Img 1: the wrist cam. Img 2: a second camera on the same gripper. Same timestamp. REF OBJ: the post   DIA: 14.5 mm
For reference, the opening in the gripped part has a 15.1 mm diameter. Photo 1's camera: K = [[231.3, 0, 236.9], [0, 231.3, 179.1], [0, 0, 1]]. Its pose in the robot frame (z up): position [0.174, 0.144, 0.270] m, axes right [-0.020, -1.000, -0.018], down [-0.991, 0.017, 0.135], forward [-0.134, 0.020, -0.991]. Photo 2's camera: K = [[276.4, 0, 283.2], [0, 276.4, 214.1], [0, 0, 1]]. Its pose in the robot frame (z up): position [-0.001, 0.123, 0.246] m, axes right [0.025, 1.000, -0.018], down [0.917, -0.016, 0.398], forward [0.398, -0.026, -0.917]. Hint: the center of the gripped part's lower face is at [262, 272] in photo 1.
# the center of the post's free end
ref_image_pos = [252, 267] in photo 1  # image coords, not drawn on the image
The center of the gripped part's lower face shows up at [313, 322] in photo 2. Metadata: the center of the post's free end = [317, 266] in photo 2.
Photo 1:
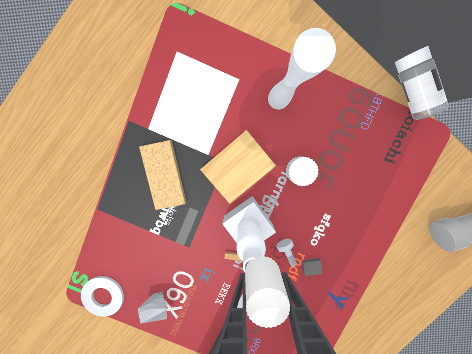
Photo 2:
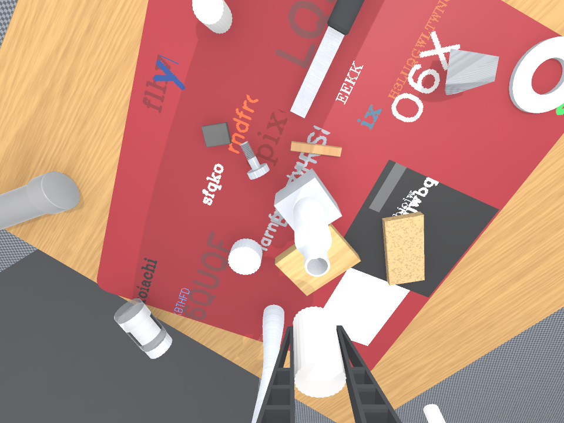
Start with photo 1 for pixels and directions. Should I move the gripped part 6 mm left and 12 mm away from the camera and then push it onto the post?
Yes. It's already straight, so go ahead.
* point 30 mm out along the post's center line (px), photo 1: [255, 293]
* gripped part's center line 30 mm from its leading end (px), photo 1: [268, 308]
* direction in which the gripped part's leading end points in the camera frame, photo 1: [0.02, -0.15, 0.99]
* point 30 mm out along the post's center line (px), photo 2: [323, 302]
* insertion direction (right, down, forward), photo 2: [0.02, -0.40, 0.92]
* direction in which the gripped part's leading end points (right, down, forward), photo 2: [0.02, -0.38, 0.92]
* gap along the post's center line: 30 mm
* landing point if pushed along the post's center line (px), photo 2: [309, 284]
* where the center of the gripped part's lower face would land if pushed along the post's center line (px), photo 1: [258, 250]
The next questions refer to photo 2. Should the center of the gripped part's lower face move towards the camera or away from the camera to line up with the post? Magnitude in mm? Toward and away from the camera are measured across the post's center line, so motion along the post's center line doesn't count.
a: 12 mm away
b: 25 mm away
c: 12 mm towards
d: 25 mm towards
c
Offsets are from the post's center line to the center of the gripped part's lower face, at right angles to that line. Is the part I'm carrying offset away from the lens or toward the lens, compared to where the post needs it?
It's offset away from the lens.
